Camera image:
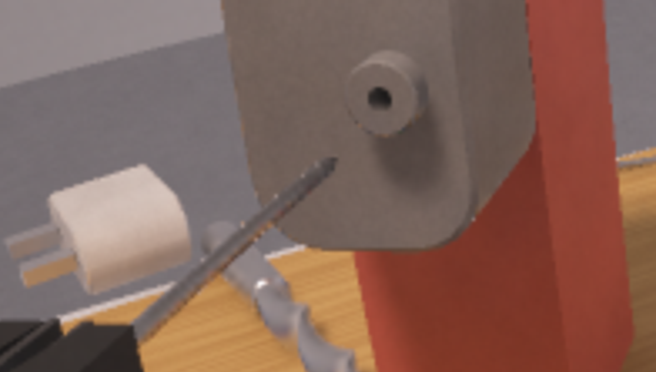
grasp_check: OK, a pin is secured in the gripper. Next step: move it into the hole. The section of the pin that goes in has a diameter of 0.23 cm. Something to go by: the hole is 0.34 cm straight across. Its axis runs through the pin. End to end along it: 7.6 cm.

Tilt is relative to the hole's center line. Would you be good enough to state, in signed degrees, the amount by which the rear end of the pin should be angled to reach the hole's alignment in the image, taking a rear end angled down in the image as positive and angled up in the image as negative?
+3°

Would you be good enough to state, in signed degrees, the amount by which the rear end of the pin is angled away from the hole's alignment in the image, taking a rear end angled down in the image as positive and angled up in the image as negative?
-3°

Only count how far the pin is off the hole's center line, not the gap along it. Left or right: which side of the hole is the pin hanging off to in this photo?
left

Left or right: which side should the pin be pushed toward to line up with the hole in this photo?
right

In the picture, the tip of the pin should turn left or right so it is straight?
right

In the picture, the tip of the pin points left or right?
left

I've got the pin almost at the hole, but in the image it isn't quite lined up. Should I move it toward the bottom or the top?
top
